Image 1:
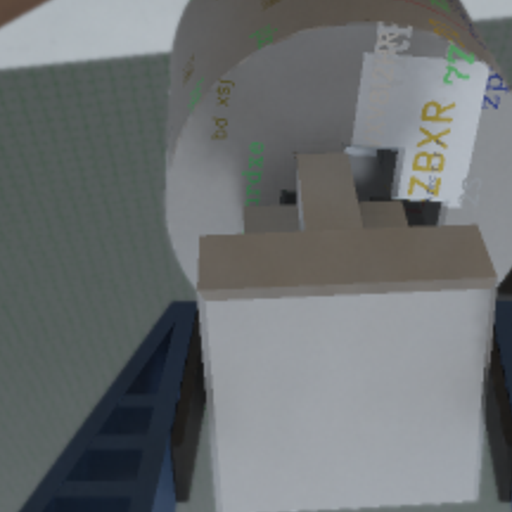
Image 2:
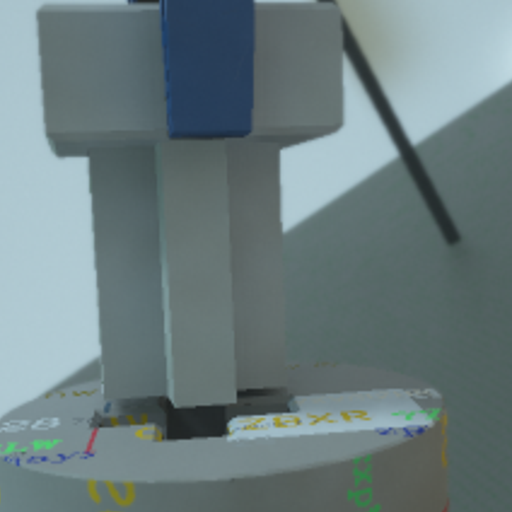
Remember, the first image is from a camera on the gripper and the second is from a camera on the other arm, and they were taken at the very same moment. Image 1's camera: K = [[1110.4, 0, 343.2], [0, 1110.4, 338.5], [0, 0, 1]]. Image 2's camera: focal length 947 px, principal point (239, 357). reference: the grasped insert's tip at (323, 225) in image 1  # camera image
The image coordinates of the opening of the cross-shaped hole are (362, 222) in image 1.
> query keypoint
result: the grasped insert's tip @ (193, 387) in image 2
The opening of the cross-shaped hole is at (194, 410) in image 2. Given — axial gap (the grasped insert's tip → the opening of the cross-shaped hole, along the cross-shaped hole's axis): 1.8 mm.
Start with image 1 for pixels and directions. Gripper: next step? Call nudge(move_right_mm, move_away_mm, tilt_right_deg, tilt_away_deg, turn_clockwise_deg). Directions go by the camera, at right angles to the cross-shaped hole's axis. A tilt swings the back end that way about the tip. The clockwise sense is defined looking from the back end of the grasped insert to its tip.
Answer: nudge(6.7, 2.2, 1, 2, 7)
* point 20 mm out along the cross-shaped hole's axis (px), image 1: (377, 285)
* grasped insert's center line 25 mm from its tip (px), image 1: (334, 302)
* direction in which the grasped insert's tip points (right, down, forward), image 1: [-0.08, -0.56, 0.83]
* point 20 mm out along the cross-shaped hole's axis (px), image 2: (183, 272)
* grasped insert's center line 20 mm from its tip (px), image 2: (187, 254)
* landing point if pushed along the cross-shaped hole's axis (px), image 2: (194, 399)
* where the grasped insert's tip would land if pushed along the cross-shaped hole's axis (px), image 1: (322, 220)
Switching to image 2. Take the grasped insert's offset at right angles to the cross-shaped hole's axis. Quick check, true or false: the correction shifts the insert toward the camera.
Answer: True
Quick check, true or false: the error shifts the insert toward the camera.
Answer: False
